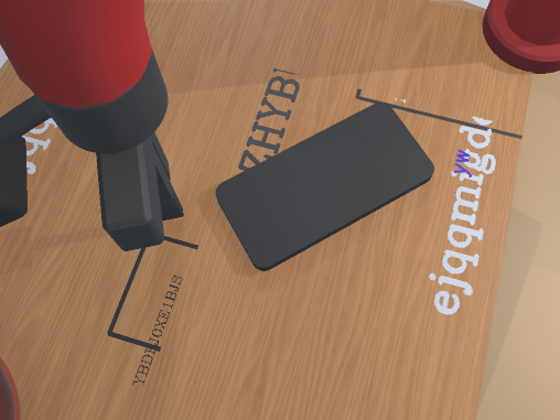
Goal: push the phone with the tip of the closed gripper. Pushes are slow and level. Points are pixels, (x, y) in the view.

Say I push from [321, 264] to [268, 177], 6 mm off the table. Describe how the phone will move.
It slides, and turns clockwise by about 40° (seen from above).
